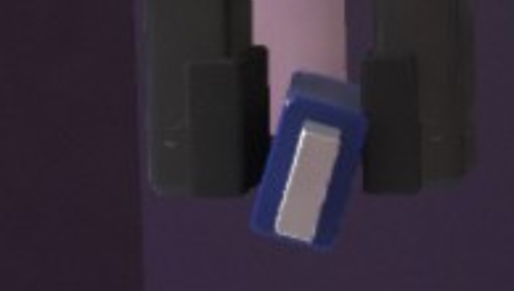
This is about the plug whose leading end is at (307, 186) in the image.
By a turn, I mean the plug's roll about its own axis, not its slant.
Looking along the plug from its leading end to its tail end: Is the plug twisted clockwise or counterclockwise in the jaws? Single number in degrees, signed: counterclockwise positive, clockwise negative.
-17.6
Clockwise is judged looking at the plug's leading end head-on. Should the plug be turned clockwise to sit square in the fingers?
no
